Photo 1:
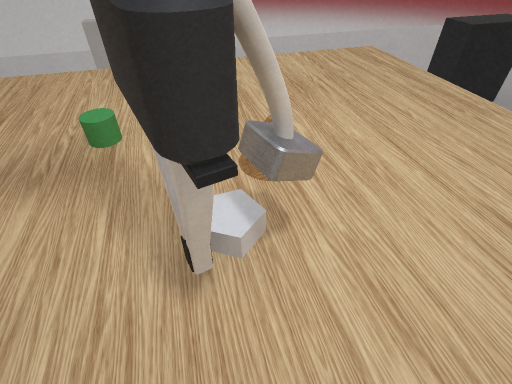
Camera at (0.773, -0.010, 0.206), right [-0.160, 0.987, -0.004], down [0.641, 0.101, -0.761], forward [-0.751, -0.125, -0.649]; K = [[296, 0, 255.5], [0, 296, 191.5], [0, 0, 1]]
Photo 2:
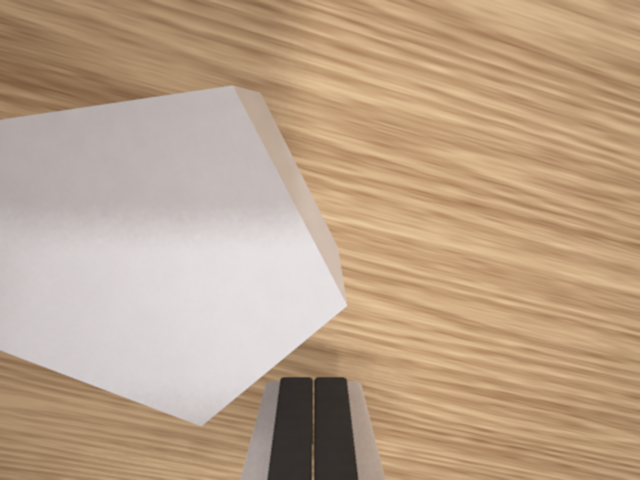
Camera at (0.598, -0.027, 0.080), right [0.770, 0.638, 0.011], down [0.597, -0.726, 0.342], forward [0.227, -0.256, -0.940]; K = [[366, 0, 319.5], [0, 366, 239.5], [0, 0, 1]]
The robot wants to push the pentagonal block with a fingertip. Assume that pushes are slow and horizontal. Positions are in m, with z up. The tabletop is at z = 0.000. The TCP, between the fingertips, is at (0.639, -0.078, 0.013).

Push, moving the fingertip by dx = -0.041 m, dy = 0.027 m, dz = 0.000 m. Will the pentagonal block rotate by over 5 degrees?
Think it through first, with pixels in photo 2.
The push goes from (313, 406) to (235, 212).
In photo 2, it goes mostly up.
The center of mass is at (181, 245).
The push's line passes right of the center of mass.
Pushing up, right of the center of mass, turns it counterclockwise.
Answer: Yes.

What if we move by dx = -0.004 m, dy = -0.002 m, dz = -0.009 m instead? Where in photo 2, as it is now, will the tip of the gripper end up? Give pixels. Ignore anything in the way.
(296, 376)
